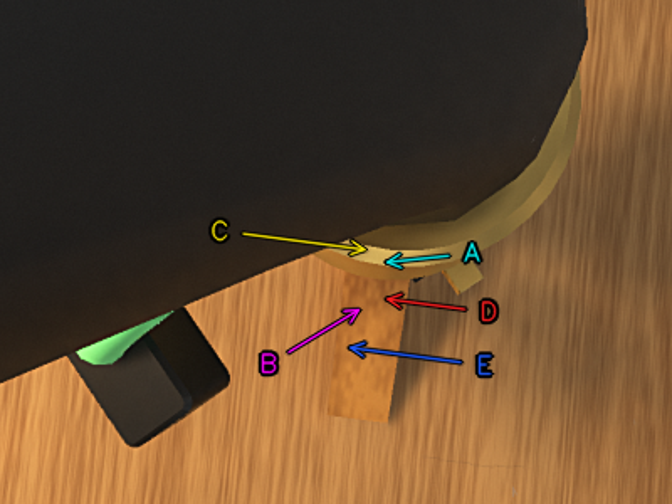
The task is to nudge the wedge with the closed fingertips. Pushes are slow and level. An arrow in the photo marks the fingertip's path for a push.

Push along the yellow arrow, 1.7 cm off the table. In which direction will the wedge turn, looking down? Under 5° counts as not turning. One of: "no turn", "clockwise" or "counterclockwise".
clockwise

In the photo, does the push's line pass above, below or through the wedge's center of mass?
Above it

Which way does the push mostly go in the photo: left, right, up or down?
right

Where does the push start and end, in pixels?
From (242, 233) to (364, 249)
